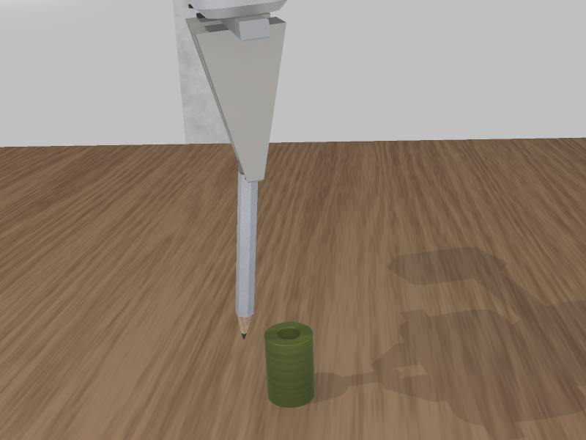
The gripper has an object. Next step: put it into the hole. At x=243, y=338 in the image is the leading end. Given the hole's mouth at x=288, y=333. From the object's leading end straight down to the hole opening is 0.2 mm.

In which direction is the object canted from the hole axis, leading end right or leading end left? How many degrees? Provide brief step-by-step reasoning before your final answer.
Leading end at x=243, y=338
50 mm back along its center line: x=246, y=241
If it were straight, that would be at x=236, y=239
The difference has a component of 9.4 px right
At about 2.26 px/mm, that's 9.4 / 2.26 = 4.2 mm
Its back end leans asin(4.2 / 50) = 5° that way, so its leading end points left
Final answer: left, 5°
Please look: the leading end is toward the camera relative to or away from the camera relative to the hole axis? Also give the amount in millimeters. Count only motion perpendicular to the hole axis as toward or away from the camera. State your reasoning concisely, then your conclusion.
Leading end at x=243, y=338, hole at x=288, y=333
Gap along the axis ≈ 0.2 mm
Pushed straight in, it lands at x=243, y=339
Its miss has a component of 3.2 px toward the camera
Scale that way ≈ 1.03 px/mm
Offset = 3.2 / 1.03 = 3.1 mm
Final answer: toward, 3.1 mm
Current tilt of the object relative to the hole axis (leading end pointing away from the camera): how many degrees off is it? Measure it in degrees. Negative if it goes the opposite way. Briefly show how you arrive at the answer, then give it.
If it were straight, the object would be seen about 61° from end-on
It's seen about 57° from end-on
Its back end leans 61 - 57 = 4° toward the camera, so its leading end points away from the camera
Final answer: 4
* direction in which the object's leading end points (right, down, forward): [-0.05, 0.92, 0.38]
